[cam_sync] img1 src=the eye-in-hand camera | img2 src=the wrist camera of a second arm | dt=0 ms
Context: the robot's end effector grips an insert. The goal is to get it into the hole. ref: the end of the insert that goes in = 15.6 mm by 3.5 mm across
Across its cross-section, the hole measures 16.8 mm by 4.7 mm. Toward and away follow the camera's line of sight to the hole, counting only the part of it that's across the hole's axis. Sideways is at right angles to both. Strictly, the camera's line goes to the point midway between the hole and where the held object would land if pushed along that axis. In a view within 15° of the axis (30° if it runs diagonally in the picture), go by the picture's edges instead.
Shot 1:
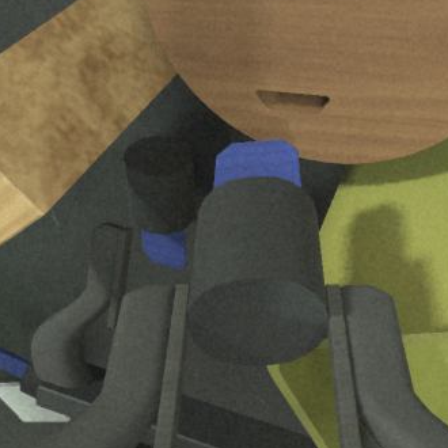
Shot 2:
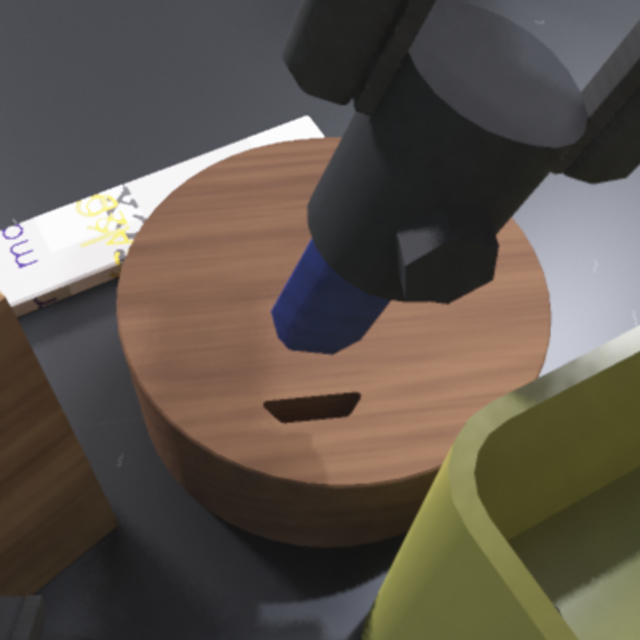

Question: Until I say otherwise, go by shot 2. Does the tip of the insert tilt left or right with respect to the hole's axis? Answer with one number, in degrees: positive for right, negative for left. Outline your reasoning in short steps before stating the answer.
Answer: Tip at (310, 346)
30 mm back along its center line: (416, 191)
If it were straight, that would be at (326, 183)
The difference has a component of 91.7 px right
At about 9.15 px/mm, that's 91.7 / 9.15 = 10.0 mm
Its rear end leans asin(10.0 / 30) = 19° that way, so its tip points left
=> -19
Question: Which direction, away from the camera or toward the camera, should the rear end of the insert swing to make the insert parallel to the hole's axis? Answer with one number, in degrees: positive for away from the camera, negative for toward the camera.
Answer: -4
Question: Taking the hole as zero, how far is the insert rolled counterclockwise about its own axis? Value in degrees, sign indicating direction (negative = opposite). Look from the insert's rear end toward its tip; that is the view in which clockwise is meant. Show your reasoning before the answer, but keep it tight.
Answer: Across its tip, its midline runs from (279, 342) to (340, 349)
Matched to the hole, that would run from (279, 342) to (340, 349)
So it's rolled about 0°
=> 0
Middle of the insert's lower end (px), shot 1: (257, 146)
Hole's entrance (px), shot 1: (292, 102)
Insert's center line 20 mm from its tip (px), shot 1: (257, 211)
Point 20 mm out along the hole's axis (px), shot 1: (261, 153)
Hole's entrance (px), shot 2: (313, 408)
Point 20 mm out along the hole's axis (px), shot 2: (321, 337)
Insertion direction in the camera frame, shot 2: [0.01, 0.41, 0.91]
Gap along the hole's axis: 17.9 mm
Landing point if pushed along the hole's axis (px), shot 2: (304, 408)
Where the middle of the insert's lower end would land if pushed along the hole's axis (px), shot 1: (285, 101)
